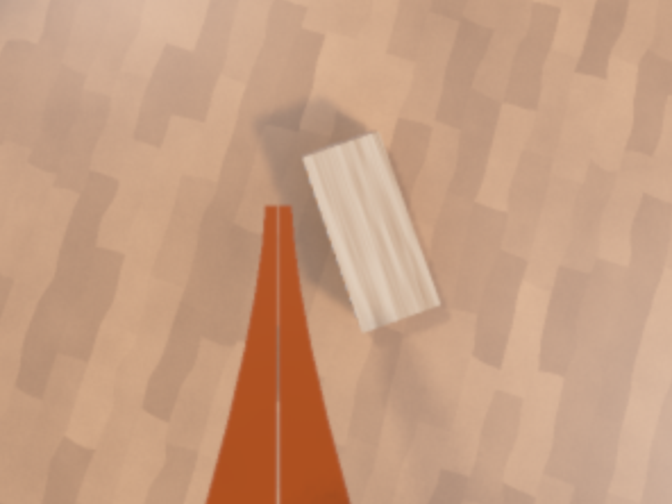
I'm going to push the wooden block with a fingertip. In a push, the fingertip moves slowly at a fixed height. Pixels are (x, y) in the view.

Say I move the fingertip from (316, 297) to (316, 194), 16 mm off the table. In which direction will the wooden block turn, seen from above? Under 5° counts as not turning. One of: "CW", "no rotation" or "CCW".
CW
